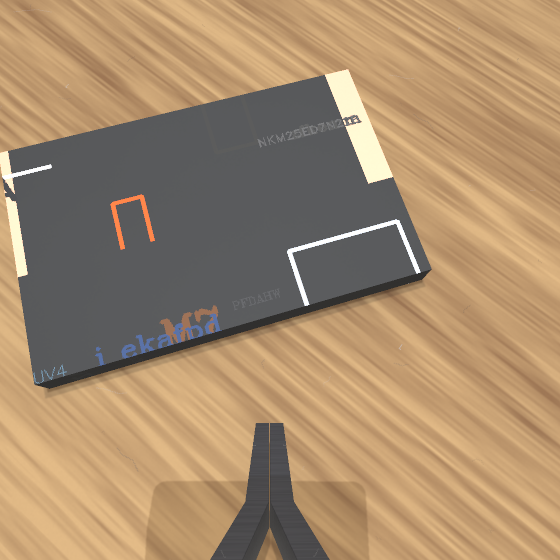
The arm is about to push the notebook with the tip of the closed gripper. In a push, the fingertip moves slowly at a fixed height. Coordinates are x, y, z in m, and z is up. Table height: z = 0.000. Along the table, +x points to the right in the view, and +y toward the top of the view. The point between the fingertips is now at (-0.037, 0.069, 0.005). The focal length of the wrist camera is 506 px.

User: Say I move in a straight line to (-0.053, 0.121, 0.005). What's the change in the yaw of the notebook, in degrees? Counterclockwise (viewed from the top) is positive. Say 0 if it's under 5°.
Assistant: 0

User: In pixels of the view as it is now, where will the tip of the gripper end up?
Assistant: (224, 274)

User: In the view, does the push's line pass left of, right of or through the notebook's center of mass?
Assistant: Through it
